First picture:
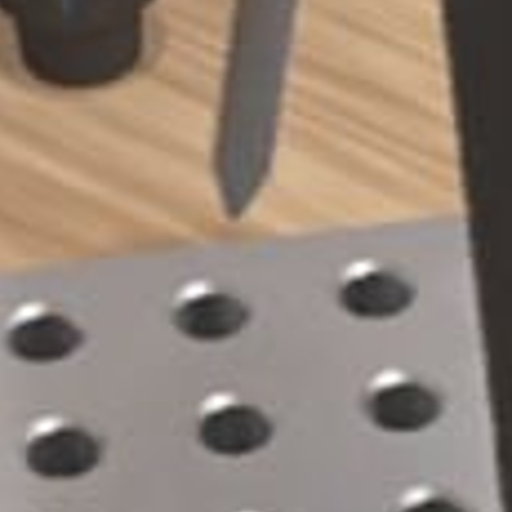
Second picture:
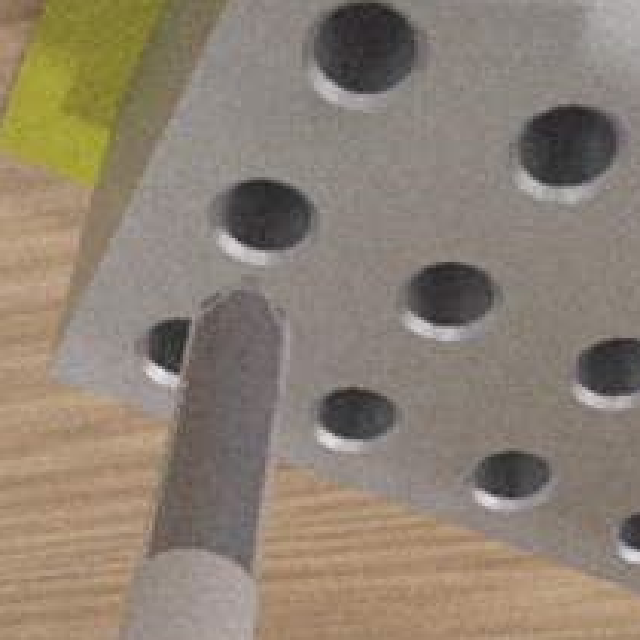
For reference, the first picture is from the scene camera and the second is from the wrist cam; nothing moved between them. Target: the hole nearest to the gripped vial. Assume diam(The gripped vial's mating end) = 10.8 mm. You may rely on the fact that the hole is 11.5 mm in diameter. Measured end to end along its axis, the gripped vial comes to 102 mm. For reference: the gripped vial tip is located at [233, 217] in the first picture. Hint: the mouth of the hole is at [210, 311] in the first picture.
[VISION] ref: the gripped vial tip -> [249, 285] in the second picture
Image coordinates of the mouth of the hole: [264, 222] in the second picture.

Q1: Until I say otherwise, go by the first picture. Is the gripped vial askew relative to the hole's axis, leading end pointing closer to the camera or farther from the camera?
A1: closer
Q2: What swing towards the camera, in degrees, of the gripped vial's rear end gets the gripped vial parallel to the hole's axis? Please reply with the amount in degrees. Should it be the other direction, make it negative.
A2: +6
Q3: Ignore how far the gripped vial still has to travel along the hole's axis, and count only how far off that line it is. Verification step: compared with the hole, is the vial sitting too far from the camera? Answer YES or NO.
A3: YES
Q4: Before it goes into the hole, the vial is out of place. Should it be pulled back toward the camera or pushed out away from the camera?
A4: Pulled back
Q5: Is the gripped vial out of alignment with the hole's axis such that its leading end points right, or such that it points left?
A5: left
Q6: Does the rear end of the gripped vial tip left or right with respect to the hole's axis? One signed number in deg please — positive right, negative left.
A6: +10
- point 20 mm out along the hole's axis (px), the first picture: [204, 217]
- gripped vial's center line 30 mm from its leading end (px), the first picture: [257, 60]
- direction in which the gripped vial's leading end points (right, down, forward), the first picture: [-0.21, 0.80, 0.56]
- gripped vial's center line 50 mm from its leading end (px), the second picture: [193, 593]
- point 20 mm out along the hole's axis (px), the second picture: [248, 337]
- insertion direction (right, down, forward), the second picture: [0.07, -0.79, 0.61]
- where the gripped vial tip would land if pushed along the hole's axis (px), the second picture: [263, 187]
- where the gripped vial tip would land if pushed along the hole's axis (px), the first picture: [238, 297]
